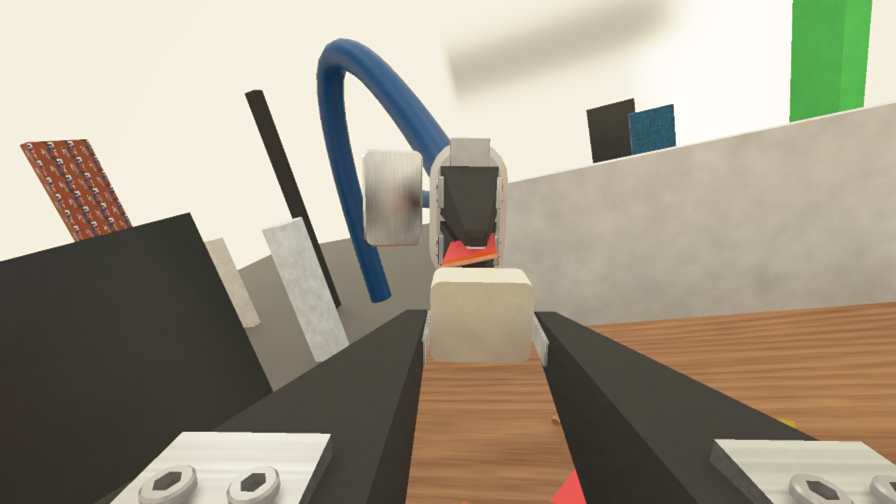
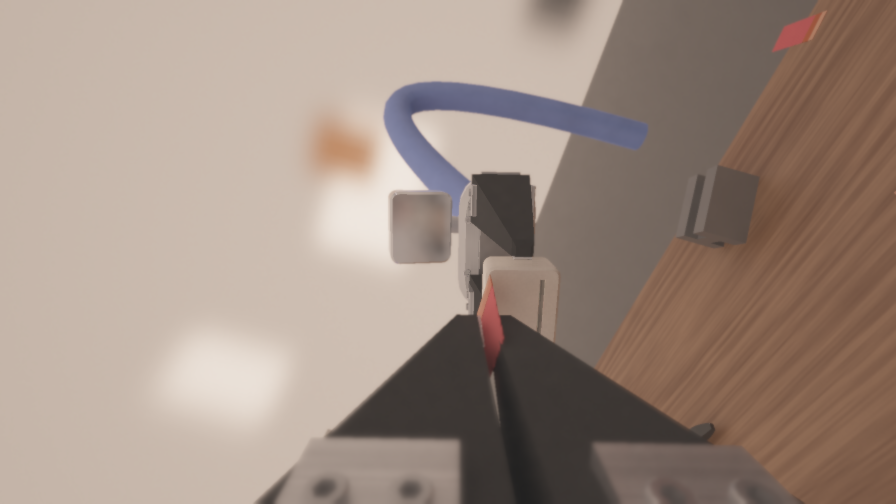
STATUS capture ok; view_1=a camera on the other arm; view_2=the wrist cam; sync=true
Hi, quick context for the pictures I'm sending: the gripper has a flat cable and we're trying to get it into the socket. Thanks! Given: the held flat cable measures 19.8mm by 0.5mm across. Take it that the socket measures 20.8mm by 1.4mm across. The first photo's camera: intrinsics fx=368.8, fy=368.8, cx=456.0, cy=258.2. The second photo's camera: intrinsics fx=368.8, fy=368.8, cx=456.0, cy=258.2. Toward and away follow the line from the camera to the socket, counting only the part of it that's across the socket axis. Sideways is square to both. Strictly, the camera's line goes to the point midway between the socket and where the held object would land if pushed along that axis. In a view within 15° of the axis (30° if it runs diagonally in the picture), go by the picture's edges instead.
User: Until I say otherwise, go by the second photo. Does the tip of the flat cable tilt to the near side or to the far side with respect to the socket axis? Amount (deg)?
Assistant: near side, 4°
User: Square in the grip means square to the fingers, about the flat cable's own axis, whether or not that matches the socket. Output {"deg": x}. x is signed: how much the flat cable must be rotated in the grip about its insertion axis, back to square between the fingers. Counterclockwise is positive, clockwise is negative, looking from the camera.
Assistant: {"deg": 14}
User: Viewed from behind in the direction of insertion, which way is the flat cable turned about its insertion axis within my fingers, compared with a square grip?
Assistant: Clockwise
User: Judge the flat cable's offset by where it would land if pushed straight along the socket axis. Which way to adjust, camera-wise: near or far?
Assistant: Far.
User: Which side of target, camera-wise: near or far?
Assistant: Near.
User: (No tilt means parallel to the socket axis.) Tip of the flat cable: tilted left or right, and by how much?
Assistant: Right by 2°
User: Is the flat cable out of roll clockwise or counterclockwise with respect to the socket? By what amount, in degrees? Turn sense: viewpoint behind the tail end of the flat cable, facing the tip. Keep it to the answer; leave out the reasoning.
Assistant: clockwise, 14°
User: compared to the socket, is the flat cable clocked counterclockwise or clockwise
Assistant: clockwise
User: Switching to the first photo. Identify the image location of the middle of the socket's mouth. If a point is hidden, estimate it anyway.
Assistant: [476, 322]
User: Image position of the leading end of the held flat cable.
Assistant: [468, 263]
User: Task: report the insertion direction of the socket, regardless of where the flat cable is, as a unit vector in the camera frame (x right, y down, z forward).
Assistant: [0.00, 0.25, -0.97]
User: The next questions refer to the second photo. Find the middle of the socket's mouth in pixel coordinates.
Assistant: [540, 308]
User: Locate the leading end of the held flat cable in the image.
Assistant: [482, 300]
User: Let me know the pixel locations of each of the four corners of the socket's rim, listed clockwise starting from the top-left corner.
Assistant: [540, 280], [545, 280], [540, 335], [536, 335]
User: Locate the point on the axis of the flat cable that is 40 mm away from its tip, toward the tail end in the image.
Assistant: [490, 367]
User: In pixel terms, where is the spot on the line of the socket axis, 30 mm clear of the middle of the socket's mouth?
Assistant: [564, 349]
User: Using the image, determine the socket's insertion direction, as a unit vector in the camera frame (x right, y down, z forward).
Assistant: [0.01, -0.24, 0.97]
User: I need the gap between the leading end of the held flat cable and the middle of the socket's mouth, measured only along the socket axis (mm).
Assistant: 1.0 mm
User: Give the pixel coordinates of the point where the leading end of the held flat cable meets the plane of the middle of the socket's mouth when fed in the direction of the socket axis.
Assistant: [481, 299]
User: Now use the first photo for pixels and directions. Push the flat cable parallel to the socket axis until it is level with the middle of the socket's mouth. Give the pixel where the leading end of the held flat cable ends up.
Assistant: [468, 263]
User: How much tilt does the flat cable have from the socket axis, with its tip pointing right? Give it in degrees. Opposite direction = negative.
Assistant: -4
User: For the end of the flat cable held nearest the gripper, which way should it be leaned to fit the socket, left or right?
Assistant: left
